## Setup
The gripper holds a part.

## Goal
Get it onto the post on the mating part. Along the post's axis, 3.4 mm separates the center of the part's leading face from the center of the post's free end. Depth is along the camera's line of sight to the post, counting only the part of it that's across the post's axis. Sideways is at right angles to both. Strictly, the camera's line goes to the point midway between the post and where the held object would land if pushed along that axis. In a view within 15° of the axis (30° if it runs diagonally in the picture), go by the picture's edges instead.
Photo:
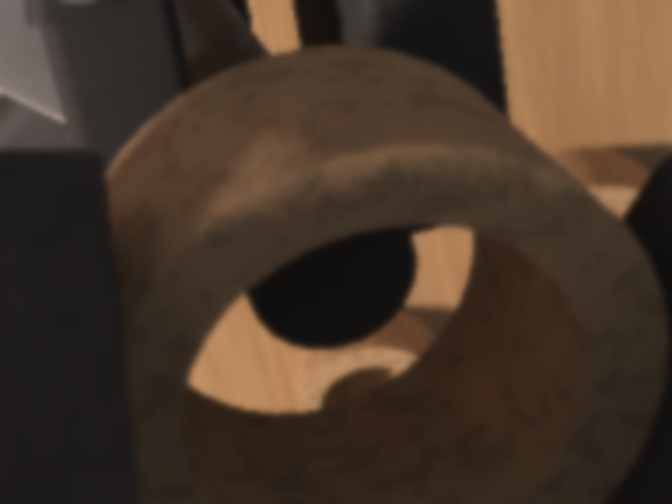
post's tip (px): (332, 276)
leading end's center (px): (304, 270)
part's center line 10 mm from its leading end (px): (348, 347)
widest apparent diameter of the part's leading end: 479 px
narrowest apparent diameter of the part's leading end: 401 px
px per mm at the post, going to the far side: 12.8
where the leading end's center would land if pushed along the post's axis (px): (290, 248)
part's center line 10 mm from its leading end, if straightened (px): (348, 347)
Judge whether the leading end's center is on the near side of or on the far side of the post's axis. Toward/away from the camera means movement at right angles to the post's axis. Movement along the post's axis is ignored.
near side
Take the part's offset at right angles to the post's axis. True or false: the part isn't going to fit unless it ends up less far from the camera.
False
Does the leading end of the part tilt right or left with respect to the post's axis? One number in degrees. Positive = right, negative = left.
0
